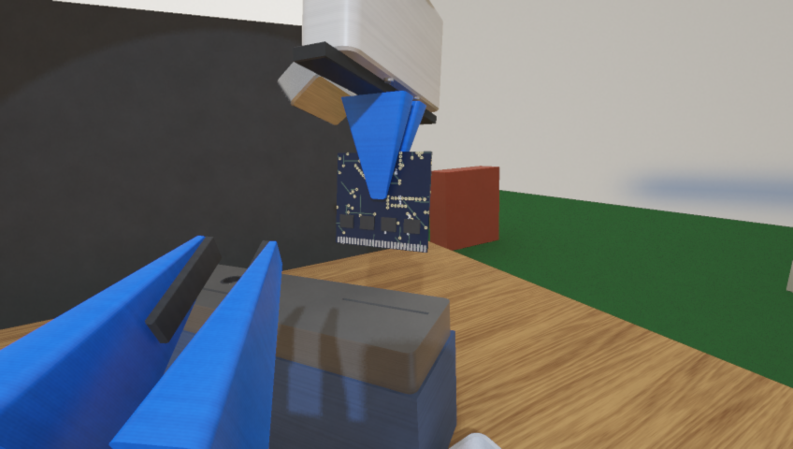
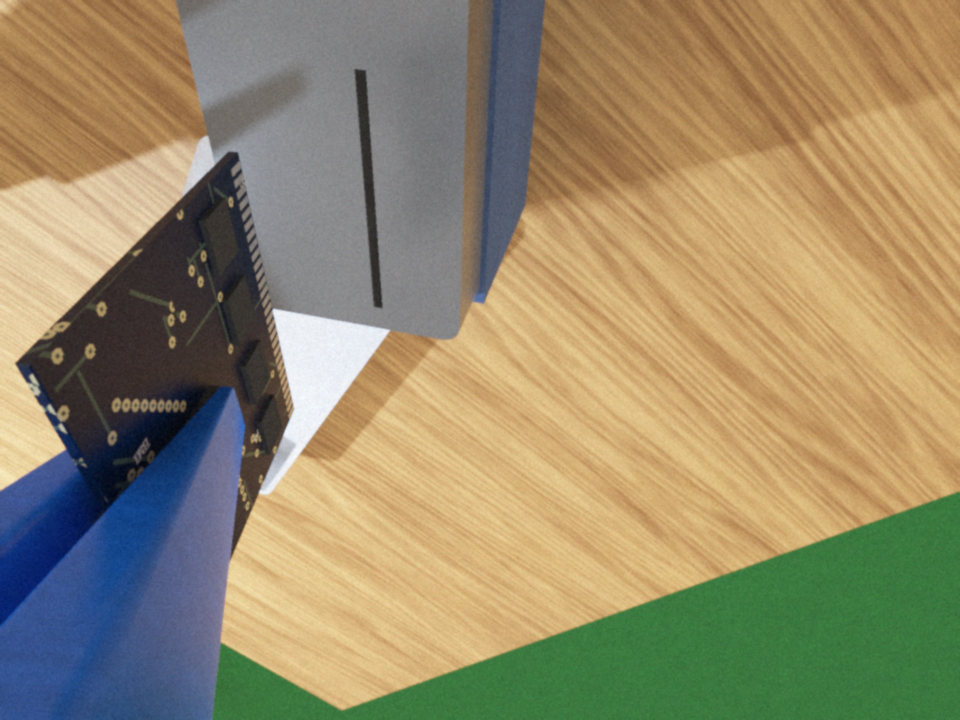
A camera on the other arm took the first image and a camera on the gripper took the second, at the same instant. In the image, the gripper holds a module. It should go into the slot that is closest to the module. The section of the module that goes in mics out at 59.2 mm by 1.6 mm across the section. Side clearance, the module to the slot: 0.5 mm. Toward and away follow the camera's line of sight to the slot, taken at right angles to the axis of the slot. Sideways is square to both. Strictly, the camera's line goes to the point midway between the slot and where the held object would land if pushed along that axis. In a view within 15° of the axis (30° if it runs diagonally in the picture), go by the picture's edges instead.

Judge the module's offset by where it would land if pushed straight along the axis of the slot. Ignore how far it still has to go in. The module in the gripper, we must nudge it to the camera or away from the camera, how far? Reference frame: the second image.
To the camera, 6 mm.

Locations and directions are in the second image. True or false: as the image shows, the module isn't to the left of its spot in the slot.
False

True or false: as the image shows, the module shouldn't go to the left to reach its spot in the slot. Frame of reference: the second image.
True

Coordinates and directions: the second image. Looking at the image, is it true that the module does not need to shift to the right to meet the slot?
No

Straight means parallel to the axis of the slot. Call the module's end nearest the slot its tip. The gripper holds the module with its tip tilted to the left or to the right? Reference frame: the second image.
The tip is tilted to the left.

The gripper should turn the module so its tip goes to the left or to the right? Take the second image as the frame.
So the tip goes to the right.

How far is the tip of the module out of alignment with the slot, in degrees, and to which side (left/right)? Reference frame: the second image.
8 degrees, left
